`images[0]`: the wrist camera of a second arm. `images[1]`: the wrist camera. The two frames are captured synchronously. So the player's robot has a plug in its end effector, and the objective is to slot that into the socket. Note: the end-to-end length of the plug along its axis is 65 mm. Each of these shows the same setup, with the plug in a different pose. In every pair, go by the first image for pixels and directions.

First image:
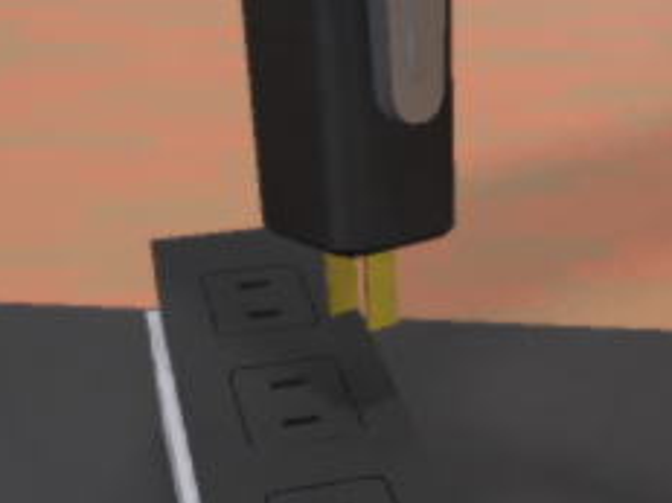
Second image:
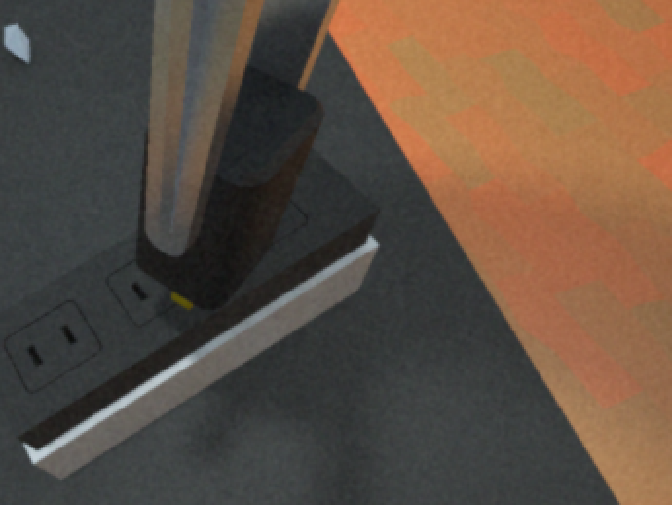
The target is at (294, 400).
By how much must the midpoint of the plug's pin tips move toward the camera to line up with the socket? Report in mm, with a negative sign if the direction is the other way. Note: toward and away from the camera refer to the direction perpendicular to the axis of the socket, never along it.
8.5

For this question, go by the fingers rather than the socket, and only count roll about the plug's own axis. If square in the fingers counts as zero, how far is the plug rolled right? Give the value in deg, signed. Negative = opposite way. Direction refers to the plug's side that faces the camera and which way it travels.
0

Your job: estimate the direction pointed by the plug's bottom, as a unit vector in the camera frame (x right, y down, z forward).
[0.03, 0.90, 0.44]

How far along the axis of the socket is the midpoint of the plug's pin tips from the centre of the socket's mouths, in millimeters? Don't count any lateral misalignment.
12.7 mm

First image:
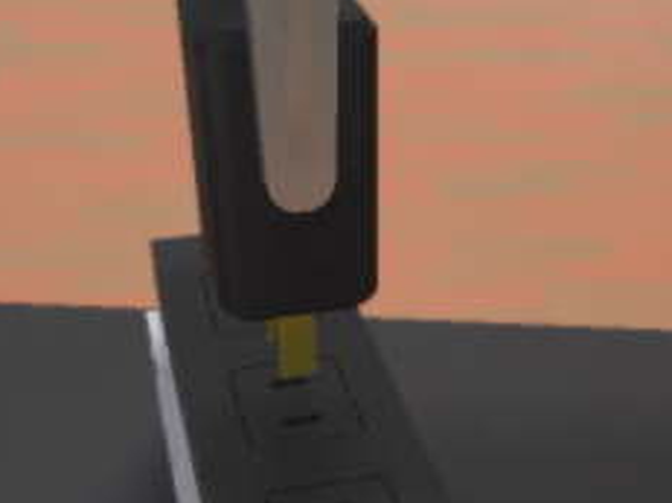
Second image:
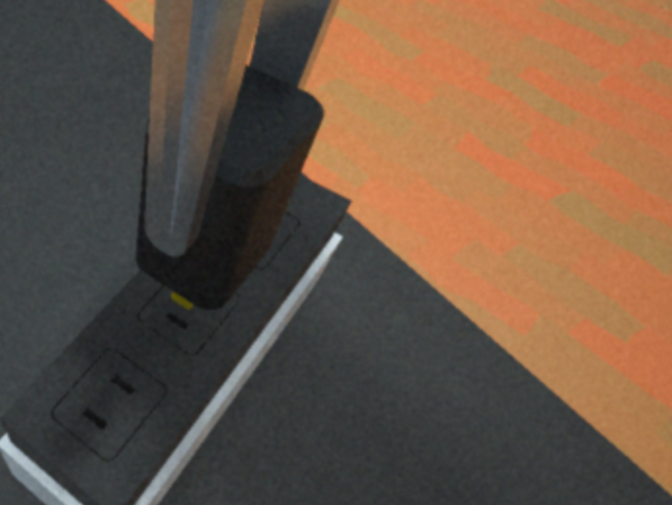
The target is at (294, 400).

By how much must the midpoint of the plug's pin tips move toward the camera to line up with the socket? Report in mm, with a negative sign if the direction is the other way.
0.0

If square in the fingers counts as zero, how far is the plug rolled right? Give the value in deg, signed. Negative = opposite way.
0

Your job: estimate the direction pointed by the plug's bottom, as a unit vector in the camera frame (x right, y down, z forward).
[-0.03, 0.78, 0.62]

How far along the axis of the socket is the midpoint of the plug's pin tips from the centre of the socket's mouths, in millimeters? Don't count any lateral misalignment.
10.4 mm

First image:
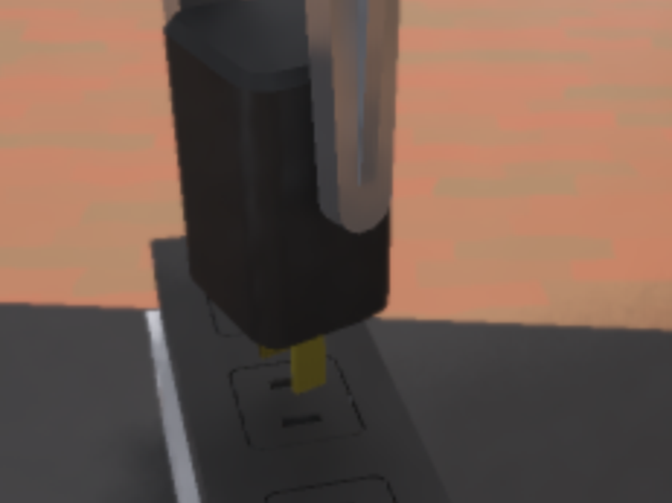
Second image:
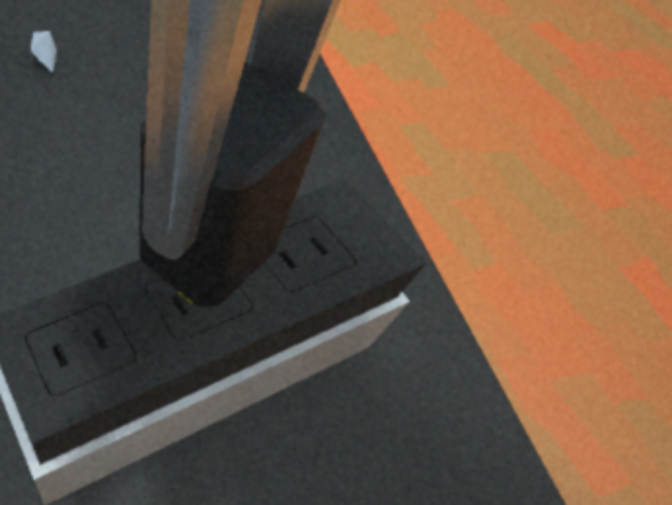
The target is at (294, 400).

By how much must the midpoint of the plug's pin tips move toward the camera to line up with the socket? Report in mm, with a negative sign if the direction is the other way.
-0.1

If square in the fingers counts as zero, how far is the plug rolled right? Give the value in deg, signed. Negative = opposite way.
-7

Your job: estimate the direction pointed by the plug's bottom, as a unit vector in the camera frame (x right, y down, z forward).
[-0.04, 0.75, 0.66]

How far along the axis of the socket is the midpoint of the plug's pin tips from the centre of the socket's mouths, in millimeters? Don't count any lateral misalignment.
7.0 mm
